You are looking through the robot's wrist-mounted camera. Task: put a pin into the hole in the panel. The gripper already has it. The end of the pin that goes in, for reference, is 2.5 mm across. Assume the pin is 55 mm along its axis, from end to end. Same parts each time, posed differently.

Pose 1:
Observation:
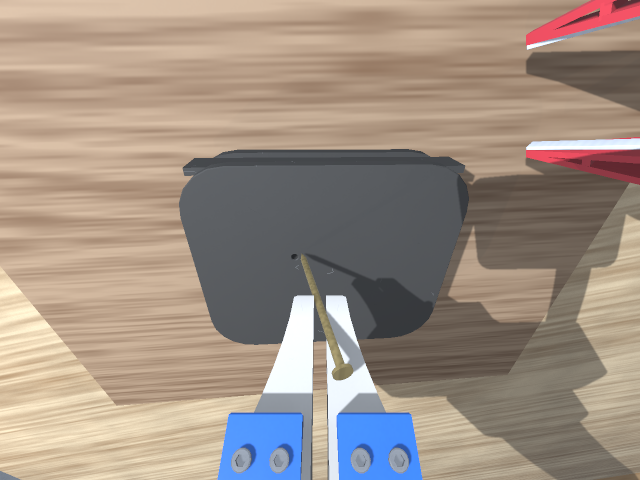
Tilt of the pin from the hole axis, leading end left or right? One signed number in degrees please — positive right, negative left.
-10
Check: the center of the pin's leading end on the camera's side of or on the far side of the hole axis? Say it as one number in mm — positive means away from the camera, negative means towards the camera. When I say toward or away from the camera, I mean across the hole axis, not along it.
-3
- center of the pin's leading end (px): [301, 253]

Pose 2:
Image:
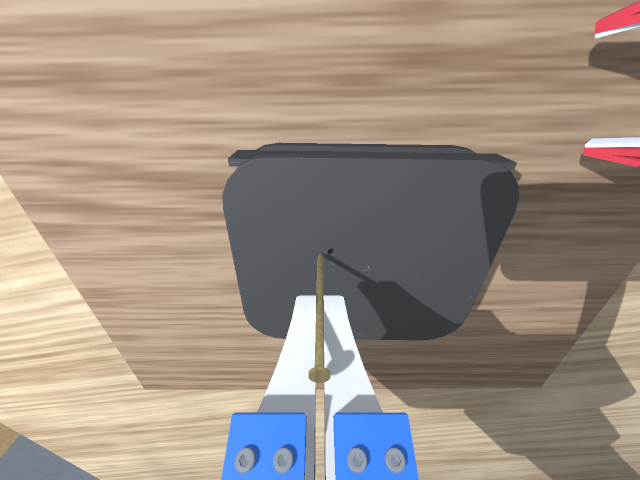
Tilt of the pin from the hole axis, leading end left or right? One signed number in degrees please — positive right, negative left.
0
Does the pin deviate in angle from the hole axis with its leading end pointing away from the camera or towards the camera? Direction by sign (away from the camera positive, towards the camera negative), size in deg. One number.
0
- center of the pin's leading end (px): [320, 253]

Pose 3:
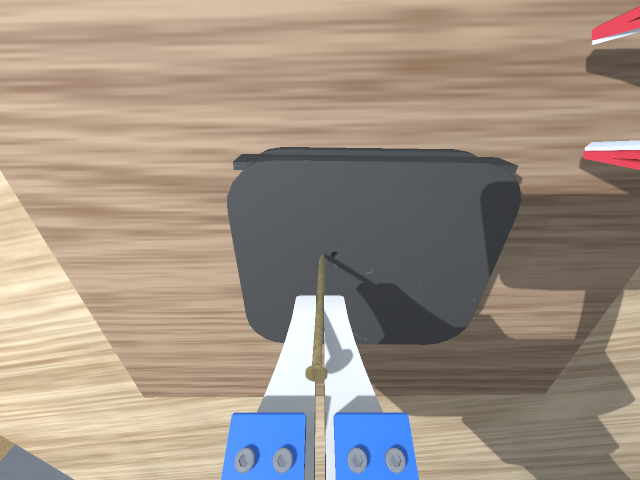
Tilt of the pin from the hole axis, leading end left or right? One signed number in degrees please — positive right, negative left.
2
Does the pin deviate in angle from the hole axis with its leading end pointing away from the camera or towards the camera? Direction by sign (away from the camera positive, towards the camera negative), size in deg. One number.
0
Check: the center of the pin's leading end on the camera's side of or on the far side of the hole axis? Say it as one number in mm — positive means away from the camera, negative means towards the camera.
-1
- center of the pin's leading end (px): [322, 254]
